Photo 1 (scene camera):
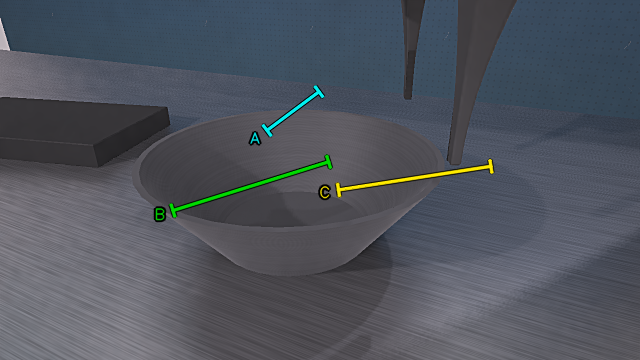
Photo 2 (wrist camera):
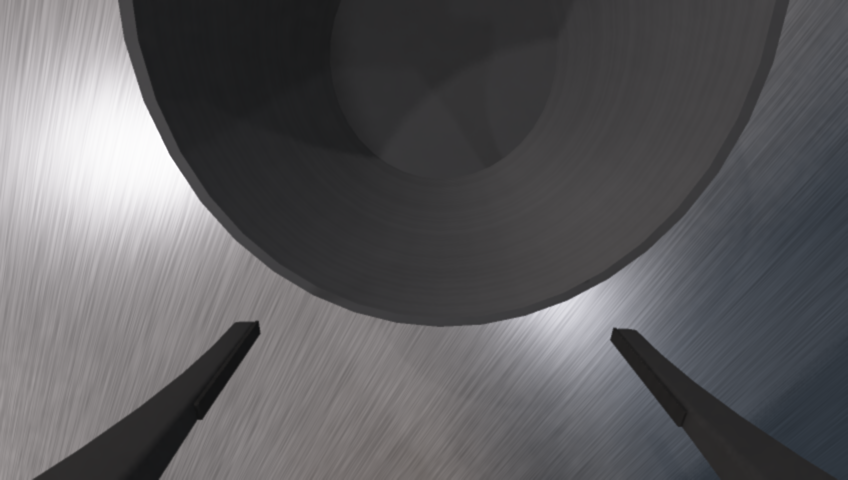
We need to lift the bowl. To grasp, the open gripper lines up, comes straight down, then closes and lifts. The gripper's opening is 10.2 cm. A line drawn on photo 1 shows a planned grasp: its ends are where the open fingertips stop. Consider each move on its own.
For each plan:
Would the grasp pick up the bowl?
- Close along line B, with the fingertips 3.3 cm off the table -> No.
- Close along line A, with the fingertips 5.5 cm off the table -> No.
